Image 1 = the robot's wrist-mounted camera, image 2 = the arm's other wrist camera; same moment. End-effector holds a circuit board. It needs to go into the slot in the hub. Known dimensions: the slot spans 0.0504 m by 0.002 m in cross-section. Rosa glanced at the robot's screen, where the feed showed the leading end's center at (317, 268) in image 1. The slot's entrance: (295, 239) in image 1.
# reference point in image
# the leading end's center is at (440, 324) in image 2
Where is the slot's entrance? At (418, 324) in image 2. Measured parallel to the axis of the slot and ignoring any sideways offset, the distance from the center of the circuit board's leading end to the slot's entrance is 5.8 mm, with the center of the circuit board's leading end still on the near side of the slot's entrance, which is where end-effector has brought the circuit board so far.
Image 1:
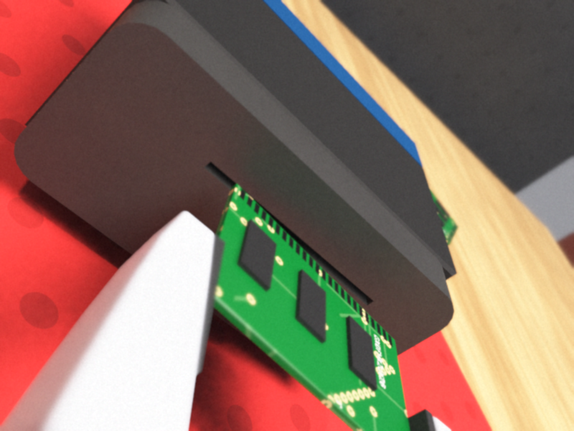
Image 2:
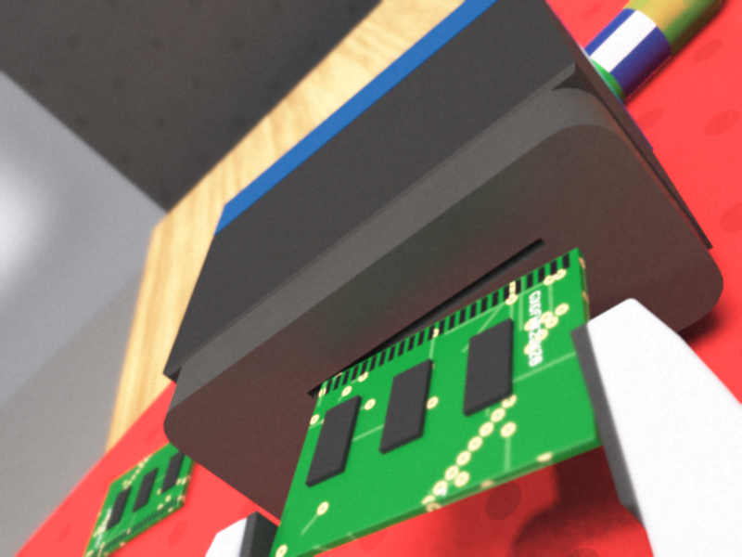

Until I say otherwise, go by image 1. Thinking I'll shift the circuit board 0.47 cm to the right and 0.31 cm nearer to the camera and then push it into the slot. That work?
Not yet. That move goes the wrong way. Swing the circuit board's rear end 7.8° further from the camera, pivoting on its leading end. Move the circuit board 0.47 cm to the left and 0.31 cm nearer to the camera. Then push it straight in.
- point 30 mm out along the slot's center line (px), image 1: (292, 344)
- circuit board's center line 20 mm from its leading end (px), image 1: (316, 327)
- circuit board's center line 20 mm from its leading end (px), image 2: (427, 416)
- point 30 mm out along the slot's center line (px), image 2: (423, 461)
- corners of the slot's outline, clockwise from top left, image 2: (307, 392), (539, 238), (546, 246), (314, 398)
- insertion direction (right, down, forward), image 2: [0.03, -0.57, 0.82]
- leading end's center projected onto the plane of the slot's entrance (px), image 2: (438, 302)
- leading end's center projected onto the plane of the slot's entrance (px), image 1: (317, 250)
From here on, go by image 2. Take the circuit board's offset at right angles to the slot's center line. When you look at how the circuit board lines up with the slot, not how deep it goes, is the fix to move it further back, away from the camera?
Yes
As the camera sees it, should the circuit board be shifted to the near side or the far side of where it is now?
the far side
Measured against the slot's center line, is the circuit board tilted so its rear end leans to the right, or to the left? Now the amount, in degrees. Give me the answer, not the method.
7.9° left
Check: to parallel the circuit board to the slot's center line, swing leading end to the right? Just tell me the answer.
no
